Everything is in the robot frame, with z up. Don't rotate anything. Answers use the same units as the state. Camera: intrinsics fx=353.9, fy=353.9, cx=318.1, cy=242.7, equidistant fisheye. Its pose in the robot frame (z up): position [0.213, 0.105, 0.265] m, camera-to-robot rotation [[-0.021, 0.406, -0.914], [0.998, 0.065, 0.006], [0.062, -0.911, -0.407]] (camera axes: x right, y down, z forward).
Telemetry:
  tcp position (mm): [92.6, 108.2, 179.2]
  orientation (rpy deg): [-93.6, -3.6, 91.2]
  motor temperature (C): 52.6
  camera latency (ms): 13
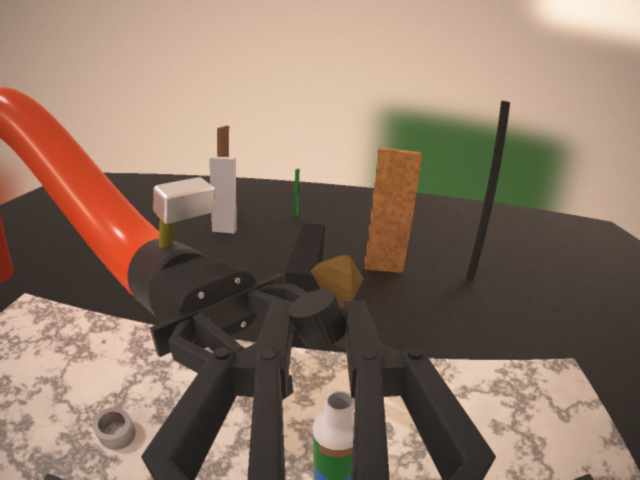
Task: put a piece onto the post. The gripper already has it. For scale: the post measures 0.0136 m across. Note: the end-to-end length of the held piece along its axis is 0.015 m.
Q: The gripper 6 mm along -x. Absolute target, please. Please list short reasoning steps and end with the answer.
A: Now at [92.6, 108.2, 179.2]
Move by [-6.0, 0.0, 0.0]
x: 92.6 - 6.0 = 86.6
y: 108.2 + 0.0 = 108.2
z: 179.2 + 0.0 = 179.2
Final answer: [86.6, 108.2, 179.2]
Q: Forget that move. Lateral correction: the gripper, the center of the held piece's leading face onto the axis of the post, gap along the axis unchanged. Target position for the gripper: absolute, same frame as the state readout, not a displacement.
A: [96.1, 115.2, 179.9]
